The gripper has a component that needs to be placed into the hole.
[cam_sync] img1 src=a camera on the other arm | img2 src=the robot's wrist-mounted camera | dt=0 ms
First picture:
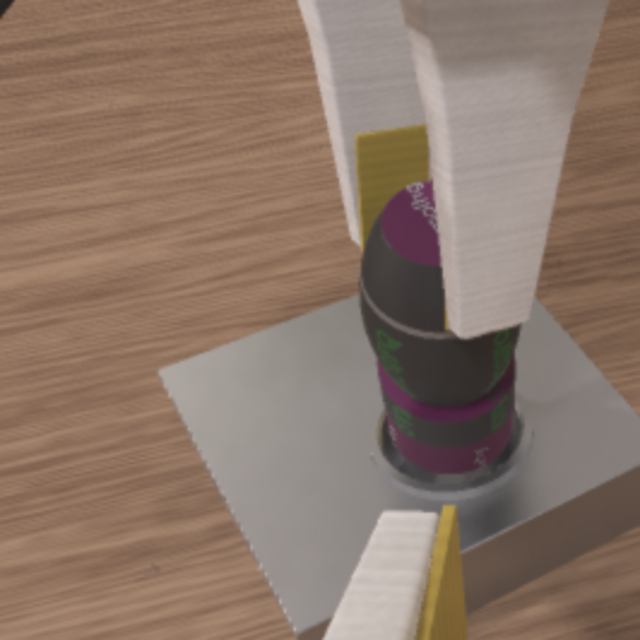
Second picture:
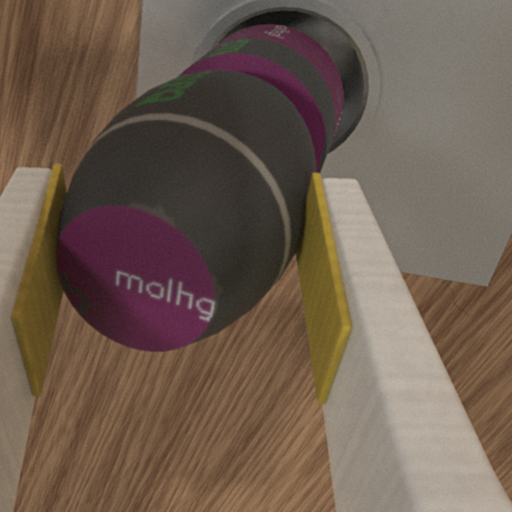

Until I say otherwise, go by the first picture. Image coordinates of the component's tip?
[451, 422]
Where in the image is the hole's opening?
[450, 427]
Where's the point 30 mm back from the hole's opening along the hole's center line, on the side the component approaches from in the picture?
[436, 340]
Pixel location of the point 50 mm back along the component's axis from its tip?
[442, 297]
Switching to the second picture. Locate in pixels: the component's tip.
[271, 96]
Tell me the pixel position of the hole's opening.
[282, 92]
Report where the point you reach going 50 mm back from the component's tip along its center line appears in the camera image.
[195, 197]
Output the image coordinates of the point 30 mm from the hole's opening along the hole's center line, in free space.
[280, 152]
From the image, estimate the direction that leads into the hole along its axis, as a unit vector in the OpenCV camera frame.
[0.13, -0.49, 0.86]
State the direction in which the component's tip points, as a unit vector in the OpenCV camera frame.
[0.32, -0.42, 0.85]
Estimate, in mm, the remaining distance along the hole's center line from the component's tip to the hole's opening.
4.6 mm
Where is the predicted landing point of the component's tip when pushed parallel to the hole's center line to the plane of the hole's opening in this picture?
[271, 88]
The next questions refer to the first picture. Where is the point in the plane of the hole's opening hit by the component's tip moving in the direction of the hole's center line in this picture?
[453, 434]
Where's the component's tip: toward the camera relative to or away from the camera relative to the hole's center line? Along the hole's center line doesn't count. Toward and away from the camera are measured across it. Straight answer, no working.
Toward
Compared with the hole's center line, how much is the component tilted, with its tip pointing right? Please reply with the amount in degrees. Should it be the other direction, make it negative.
-2
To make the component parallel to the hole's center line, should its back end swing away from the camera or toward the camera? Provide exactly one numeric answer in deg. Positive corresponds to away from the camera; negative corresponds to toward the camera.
12
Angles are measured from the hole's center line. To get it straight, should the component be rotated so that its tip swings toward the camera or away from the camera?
Toward the camera
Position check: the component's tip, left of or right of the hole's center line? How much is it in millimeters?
Right, 0.4 mm
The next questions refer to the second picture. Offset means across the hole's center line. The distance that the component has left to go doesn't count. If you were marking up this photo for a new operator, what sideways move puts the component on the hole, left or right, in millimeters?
Right, 2.3 mm
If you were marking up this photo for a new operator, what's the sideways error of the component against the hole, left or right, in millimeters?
Left, 2.3 mm
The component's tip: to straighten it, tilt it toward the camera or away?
Toward, by 4°.
